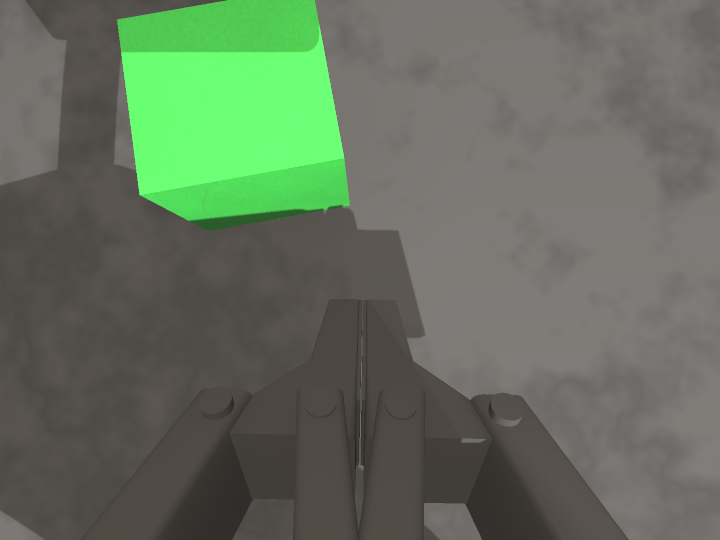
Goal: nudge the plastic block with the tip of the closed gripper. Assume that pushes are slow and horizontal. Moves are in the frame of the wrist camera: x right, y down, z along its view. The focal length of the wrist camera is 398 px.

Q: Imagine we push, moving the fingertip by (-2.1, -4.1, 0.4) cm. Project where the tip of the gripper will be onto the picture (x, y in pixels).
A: (268, 152)

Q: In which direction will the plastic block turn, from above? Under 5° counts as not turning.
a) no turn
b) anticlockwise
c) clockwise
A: a
